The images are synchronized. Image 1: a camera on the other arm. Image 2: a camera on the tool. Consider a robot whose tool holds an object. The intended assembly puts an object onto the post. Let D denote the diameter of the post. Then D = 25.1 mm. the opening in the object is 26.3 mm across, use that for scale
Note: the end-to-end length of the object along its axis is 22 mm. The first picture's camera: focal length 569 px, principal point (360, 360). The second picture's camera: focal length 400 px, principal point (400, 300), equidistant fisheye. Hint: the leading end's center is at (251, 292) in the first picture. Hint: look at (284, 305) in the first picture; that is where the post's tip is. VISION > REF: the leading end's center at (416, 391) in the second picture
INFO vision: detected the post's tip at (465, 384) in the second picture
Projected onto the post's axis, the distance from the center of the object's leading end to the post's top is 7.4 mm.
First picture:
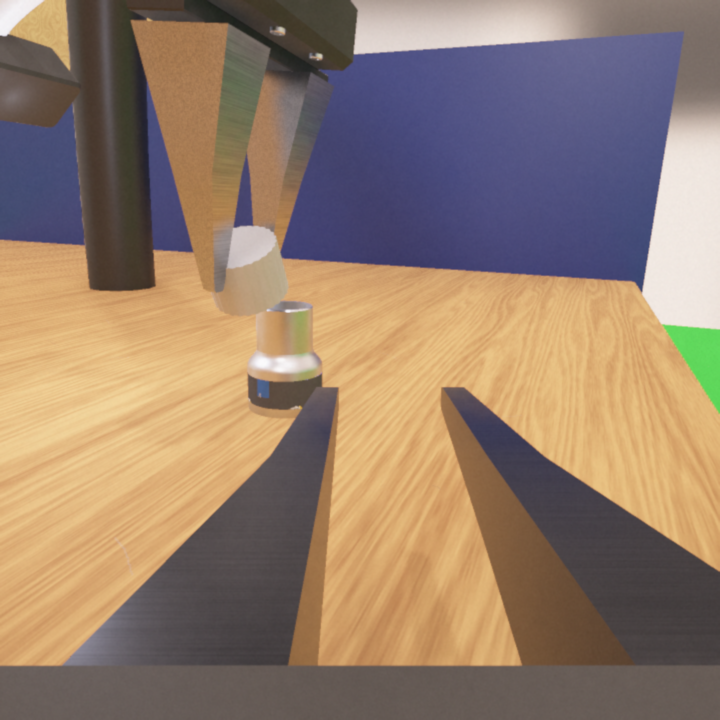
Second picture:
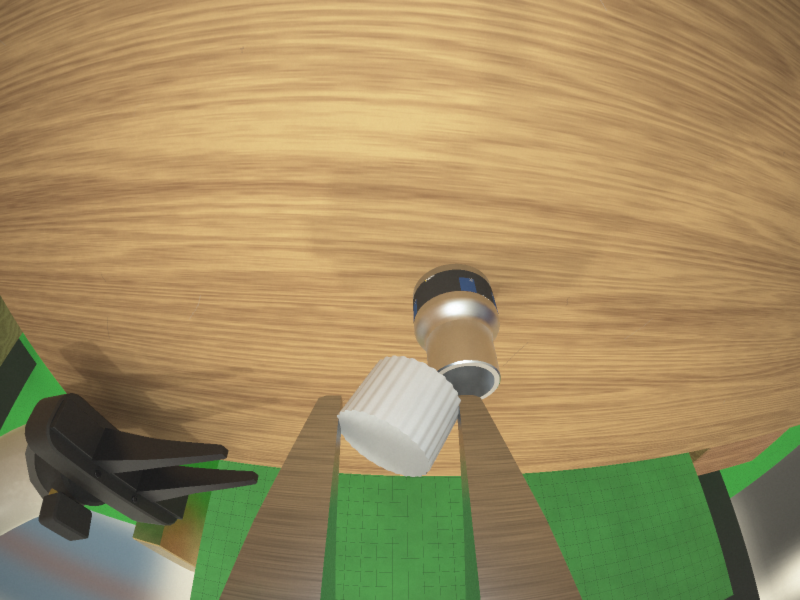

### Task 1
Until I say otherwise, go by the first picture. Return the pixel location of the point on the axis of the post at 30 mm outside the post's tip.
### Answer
(283, 235)
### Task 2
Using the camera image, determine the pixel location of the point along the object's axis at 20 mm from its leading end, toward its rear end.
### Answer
(238, 251)
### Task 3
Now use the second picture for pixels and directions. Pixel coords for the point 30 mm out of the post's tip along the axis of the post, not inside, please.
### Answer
(475, 463)
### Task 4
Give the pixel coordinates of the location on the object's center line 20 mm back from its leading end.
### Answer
(385, 440)
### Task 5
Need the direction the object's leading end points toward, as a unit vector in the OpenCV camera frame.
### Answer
[0.47, -0.58, 0.67]
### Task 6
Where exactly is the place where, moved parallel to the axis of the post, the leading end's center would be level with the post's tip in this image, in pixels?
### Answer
(415, 373)
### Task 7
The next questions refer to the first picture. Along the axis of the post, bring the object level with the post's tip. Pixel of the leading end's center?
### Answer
(252, 310)
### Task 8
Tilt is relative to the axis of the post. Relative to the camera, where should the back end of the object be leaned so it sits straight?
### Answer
Away from the camera
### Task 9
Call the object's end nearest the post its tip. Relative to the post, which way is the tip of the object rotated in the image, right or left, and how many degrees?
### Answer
Right, 12.6 degrees
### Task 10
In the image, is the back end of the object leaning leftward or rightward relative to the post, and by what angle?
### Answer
Leftward, 12.6°
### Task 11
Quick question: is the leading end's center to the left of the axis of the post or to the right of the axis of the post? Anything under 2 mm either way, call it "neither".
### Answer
left
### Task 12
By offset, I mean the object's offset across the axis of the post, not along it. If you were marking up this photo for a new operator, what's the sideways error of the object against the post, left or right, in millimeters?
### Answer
Left, 13.7 mm
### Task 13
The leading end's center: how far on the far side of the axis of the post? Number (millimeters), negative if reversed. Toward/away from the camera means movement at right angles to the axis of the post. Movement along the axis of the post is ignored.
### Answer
-12.5
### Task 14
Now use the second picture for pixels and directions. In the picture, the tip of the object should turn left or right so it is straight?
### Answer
left
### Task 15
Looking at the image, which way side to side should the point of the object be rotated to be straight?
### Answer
Left
